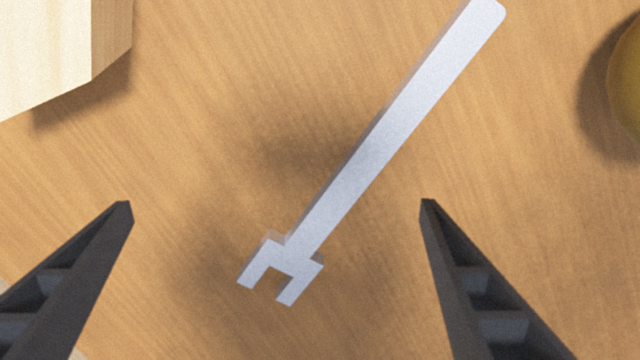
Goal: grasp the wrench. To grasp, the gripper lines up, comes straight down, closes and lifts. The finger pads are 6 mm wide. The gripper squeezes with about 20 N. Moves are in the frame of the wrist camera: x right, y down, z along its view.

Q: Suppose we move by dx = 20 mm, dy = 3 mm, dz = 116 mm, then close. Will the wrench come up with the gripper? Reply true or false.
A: false

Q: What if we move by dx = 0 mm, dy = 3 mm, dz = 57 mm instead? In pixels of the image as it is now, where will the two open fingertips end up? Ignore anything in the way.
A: (201, 210) and (383, 209)

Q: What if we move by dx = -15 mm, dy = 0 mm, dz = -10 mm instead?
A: (26, 215) and (346, 213)

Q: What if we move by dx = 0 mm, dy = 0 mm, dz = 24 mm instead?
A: (168, 205) and (400, 203)

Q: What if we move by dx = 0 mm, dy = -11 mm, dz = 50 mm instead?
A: (195, 165) and (386, 163)

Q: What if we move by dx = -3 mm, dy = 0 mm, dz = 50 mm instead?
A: (184, 199) and (375, 198)

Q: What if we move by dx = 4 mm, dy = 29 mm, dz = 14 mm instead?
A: (173, 329) and (425, 327)
